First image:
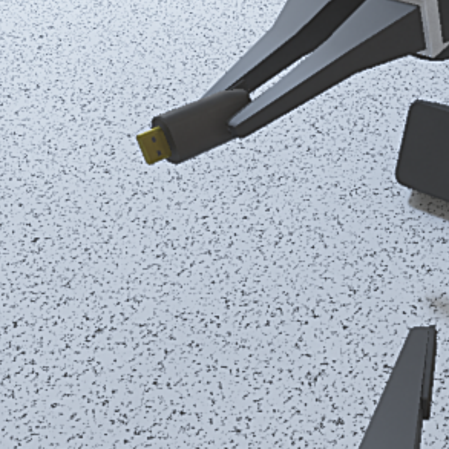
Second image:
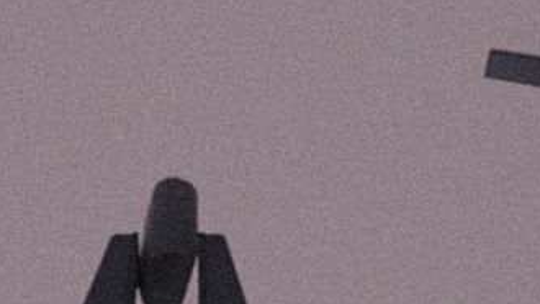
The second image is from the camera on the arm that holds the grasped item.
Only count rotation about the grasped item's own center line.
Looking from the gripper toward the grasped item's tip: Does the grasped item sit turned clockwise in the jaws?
Yes
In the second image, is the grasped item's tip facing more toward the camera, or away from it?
Away
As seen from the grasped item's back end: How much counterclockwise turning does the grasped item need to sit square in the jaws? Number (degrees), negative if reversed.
15
